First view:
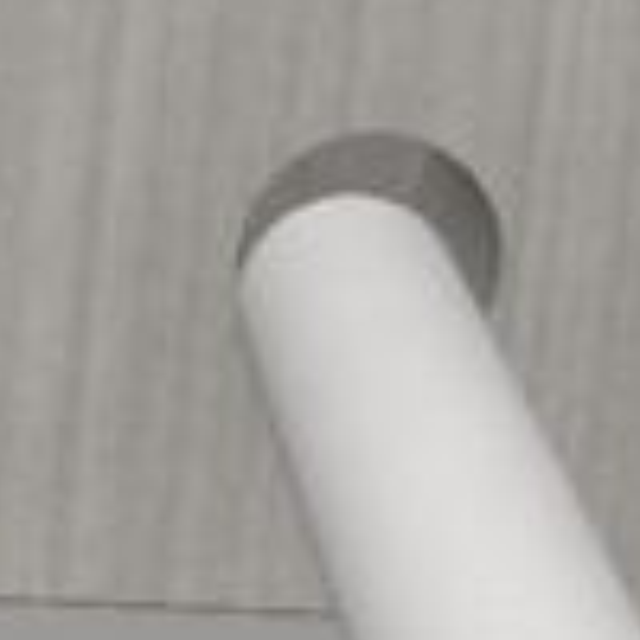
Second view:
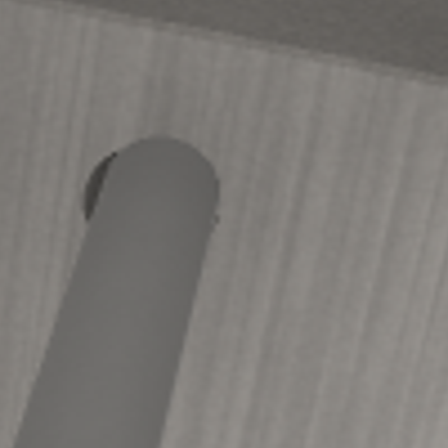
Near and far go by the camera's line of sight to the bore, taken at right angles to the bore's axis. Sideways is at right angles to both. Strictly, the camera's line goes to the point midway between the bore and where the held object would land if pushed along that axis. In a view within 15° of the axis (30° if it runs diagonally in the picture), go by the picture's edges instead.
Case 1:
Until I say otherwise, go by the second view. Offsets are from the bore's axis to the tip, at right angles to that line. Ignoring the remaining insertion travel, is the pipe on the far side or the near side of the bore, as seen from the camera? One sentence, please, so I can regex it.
It is on the near side.

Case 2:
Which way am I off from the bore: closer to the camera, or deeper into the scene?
Closer to the camera.
